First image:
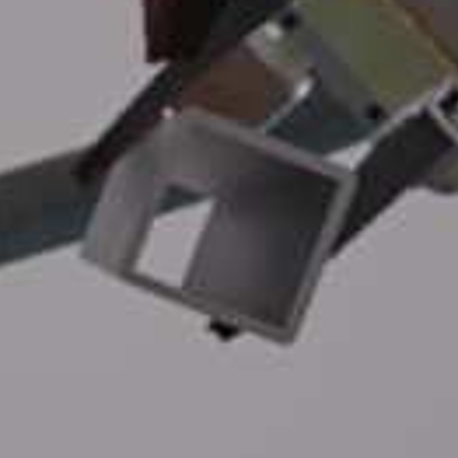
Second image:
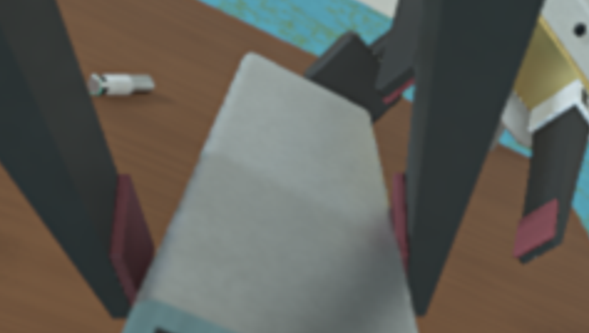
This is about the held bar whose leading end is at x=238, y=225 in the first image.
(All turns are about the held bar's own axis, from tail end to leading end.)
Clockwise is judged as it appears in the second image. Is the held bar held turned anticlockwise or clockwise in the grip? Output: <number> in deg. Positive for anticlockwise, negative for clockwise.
-27
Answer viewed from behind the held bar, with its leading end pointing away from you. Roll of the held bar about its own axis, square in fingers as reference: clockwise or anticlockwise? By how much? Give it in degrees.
27 deg clockwise
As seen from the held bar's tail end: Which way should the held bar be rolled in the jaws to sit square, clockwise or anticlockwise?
Anticlockwise
